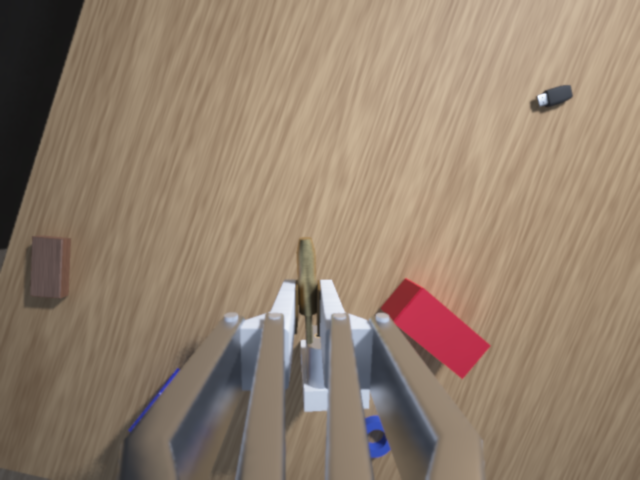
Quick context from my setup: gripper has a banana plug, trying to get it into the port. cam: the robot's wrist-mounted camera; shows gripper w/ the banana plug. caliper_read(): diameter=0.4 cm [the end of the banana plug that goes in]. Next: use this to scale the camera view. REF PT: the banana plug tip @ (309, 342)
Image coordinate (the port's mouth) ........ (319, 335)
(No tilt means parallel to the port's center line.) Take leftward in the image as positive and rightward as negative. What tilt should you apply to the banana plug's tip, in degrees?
2°
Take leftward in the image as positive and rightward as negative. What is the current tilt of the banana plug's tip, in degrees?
-2°
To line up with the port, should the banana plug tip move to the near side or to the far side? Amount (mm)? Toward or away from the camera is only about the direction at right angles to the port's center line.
far side, 14 mm
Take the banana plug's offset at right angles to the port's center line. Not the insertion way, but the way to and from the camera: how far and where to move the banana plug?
14 mm farther from the camera
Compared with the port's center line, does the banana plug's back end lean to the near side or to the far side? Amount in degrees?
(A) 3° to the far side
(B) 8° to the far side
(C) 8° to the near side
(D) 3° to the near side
C
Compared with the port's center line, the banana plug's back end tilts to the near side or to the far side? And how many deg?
near side, 8°
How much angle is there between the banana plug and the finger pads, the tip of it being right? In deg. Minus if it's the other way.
3
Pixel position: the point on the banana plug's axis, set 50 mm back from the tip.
(305, 251)
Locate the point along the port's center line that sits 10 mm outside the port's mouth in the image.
(320, 318)
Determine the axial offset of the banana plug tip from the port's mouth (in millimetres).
2 mm
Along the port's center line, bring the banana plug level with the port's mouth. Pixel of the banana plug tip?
(309, 346)
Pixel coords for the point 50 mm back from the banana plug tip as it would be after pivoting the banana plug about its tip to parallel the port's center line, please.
(310, 249)
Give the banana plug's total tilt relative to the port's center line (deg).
8°
